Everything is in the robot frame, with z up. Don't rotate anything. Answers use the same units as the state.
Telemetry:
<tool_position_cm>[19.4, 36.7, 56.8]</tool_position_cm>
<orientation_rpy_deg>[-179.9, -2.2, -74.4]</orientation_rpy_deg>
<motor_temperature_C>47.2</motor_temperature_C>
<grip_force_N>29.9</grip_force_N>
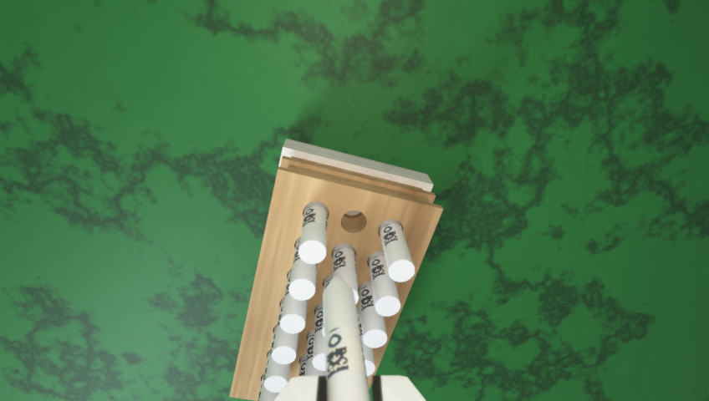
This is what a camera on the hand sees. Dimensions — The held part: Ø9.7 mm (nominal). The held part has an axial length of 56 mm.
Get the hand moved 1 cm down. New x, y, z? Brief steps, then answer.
Now at [19.4, 36.7, 56.8]
Move by [0.0, 0.0, -1.0]
x: 19.4 + 0.0 = 19.4
y: 36.7 + 0.0 = 36.7
z: 56.8 - 1.0 = 55.8
=> [19.4, 36.7, 55.8]
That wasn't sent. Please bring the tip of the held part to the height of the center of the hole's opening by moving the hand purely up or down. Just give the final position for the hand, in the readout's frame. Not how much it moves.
[19.4, 36.7, 52.5]
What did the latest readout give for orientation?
[-179.9, -2.2, -74.4]
